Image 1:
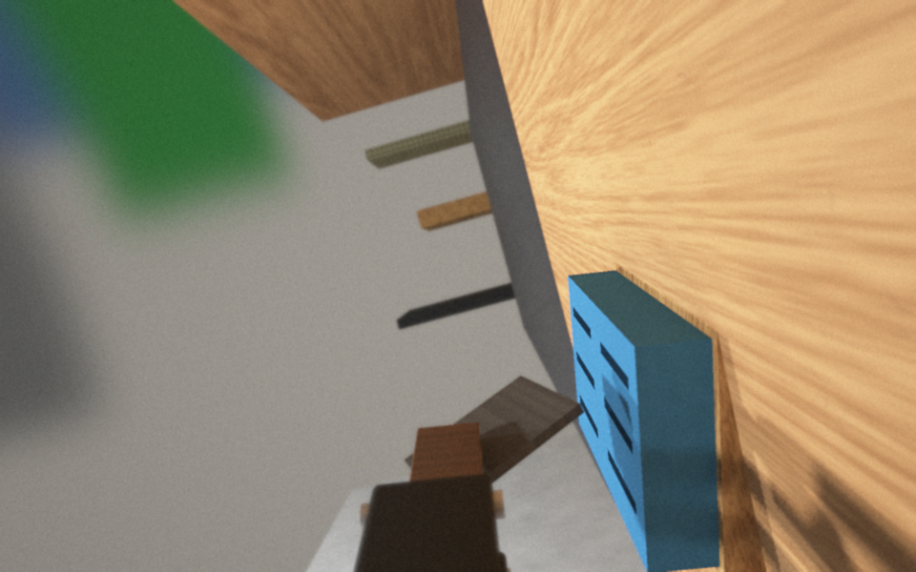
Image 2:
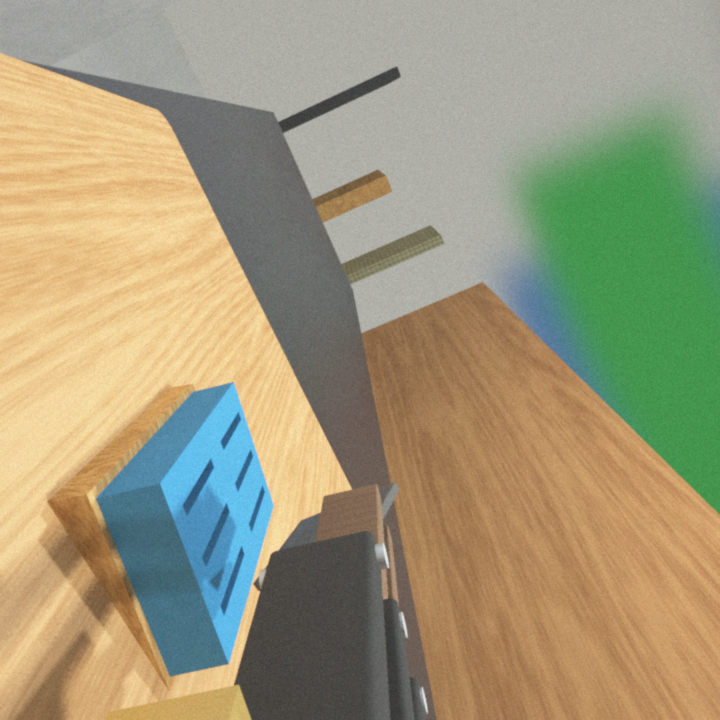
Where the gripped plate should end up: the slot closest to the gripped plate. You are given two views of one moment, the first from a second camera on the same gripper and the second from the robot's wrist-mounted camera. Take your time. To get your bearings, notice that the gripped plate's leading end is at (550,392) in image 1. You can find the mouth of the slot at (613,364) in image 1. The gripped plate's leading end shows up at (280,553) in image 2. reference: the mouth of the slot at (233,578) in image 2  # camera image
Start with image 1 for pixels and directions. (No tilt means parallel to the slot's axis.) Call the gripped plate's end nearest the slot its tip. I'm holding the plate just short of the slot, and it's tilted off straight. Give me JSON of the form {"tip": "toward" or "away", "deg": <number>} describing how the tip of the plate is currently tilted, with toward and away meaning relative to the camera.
{"tip": "away", "deg": 16}
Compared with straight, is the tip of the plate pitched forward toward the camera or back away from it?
The tip is pitched back away from the camera.
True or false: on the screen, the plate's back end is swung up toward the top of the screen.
False
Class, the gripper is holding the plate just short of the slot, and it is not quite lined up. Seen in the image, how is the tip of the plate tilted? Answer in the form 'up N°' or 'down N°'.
up 28°
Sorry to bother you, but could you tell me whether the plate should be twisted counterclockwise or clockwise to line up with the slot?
Counterclockwise
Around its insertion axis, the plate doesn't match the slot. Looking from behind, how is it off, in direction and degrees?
Clockwise by 2°
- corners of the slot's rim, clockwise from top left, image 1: (599,341), (628,377), (629,391), (600,352)
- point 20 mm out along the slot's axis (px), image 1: (541,371)
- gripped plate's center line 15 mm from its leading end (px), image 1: (508,423)
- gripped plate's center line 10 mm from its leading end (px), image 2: (301,545)
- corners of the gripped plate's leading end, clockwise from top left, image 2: (300,520), (305,527), (258,591), (252,584)
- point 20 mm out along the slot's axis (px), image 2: (291,564)
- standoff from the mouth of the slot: 18.1 mm
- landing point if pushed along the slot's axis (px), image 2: (227,565)
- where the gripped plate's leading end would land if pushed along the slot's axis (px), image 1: (615,385)
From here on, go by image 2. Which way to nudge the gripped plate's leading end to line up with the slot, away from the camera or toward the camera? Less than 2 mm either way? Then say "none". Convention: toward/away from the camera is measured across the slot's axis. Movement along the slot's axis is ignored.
away
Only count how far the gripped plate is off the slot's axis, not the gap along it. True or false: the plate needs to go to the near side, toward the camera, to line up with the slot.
False
